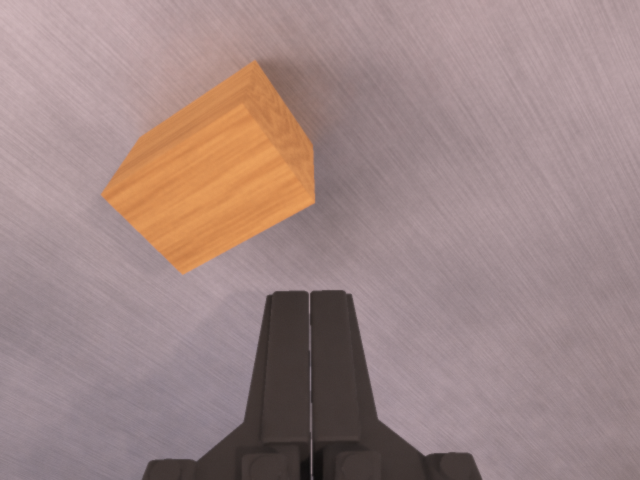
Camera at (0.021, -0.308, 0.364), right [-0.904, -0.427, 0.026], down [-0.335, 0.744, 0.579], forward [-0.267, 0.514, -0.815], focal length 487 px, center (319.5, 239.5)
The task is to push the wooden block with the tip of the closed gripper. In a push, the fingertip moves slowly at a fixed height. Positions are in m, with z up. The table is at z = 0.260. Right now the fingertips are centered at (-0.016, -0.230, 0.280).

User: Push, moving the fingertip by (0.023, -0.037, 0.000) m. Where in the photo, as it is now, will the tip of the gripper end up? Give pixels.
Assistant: (283, 170)

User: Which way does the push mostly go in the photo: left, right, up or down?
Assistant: up

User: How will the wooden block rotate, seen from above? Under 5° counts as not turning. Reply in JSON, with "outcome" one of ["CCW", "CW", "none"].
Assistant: {"outcome": "CCW"}
